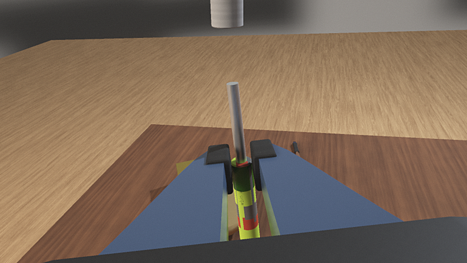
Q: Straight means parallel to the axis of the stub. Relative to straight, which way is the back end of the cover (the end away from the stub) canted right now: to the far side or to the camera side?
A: Camera side

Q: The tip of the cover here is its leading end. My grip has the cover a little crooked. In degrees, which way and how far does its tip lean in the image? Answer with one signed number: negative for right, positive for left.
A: 5°

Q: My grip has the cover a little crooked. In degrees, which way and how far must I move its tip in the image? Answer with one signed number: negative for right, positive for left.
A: -5°

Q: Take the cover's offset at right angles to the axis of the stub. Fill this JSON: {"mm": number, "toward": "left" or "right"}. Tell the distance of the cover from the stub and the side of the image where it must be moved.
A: {"mm": 0.6, "toward": "left"}

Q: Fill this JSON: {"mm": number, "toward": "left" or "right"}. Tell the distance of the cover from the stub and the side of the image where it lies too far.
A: {"mm": 0.6, "toward": "right"}
